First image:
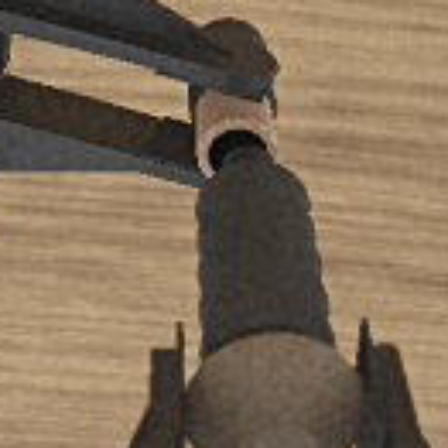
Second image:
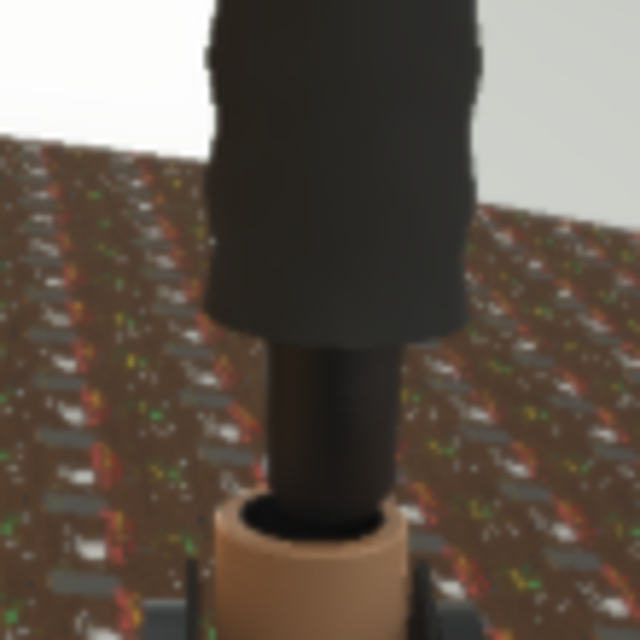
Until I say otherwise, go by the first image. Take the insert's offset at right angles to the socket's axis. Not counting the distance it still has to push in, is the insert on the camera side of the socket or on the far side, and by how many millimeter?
On the far side, 2.2 mm.
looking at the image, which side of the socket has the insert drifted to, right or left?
right
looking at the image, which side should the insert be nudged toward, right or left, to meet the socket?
left
